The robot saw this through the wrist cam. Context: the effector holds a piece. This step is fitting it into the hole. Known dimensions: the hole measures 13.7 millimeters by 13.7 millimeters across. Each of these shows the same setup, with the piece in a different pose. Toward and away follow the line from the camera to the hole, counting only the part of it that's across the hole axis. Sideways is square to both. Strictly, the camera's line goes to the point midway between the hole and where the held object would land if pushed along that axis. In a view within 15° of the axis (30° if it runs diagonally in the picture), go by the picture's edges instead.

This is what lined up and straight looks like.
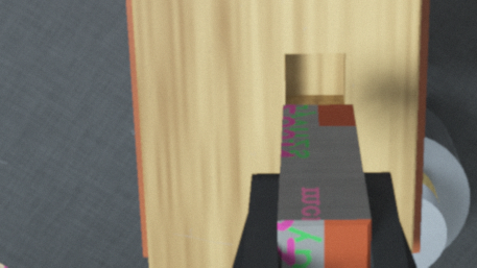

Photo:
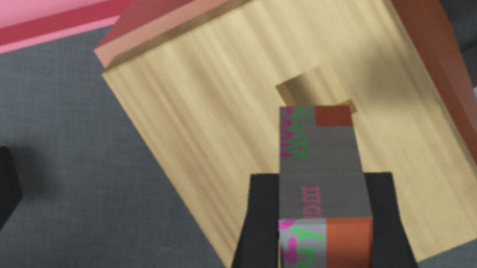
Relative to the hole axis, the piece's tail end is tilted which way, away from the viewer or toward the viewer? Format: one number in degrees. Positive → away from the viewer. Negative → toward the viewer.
-3.0
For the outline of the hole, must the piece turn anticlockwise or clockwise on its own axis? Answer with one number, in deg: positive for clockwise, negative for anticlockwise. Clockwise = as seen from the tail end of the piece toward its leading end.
-27.4
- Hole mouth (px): (316, 98)
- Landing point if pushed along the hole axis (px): (318, 88)
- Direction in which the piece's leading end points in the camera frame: [-0.05, -0.24, 0.97]

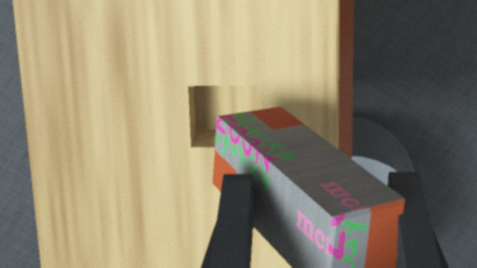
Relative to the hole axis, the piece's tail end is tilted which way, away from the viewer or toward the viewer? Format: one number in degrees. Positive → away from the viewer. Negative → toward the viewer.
-6.2
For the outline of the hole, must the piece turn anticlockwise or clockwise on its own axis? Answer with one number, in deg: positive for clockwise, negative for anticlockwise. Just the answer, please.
-6.7
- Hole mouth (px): (223, 116)
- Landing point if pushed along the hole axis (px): (249, 117)
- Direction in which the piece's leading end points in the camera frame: [-0.53, -0.21, 0.82]

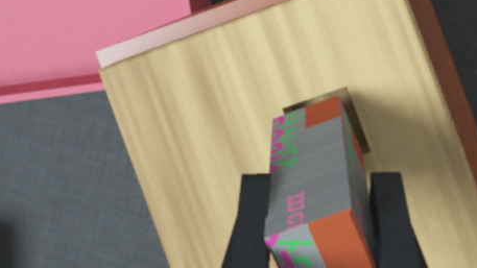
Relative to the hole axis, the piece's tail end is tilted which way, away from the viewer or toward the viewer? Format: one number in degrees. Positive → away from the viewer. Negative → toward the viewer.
8.7
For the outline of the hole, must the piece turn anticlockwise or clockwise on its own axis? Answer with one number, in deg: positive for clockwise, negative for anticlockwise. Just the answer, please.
0.3
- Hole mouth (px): (326, 130)
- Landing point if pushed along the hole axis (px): (319, 132)
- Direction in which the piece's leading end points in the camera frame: [-0.02, -0.25, 0.97]

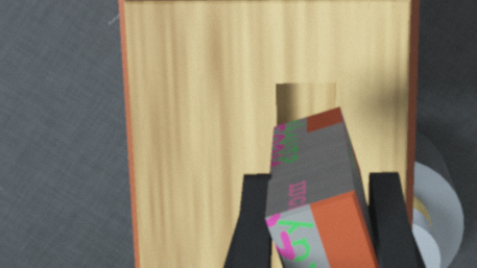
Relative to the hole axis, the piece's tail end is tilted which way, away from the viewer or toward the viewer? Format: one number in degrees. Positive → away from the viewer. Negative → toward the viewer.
-5.8
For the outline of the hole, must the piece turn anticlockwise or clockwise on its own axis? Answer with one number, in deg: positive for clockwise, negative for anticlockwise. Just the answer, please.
17.2
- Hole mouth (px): (305, 110)
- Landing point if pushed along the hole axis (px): (314, 92)
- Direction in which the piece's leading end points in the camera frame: [-0.02, -0.13, 0.99]

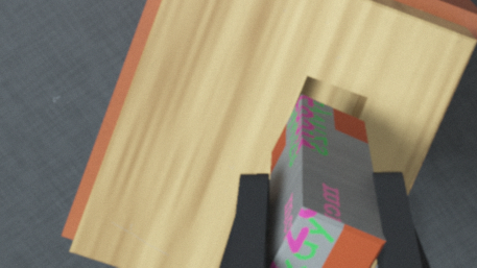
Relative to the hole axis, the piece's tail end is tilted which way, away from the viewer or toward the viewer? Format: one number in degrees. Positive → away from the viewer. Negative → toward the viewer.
3.2
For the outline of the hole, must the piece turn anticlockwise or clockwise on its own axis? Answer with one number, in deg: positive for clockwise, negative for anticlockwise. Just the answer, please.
-4.2
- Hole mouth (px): (325, 115)
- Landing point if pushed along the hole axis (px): (315, 110)
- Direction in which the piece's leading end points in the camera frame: [-0.02, -0.25, 0.97]

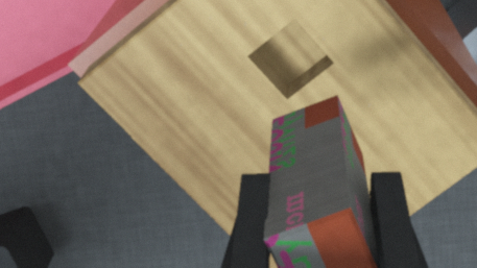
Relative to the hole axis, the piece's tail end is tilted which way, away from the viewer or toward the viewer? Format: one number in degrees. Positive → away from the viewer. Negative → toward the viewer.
0.0
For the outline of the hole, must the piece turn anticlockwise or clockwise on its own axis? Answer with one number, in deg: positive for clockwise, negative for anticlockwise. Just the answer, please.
-18.0
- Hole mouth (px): (290, 59)
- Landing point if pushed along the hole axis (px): (315, 83)
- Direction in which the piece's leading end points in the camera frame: [-0.02, -0.25, 0.97]

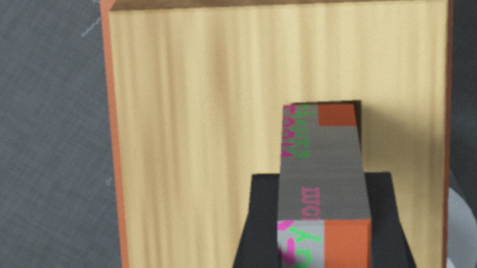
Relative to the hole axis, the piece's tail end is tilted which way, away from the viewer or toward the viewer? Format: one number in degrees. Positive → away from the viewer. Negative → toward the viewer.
1.2
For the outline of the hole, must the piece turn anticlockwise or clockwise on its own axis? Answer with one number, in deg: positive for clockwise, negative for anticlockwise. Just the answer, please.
-0.8
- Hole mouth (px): (326, 133)
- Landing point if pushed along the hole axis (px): (317, 133)
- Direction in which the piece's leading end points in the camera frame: [-0.02, -0.25, 0.97]
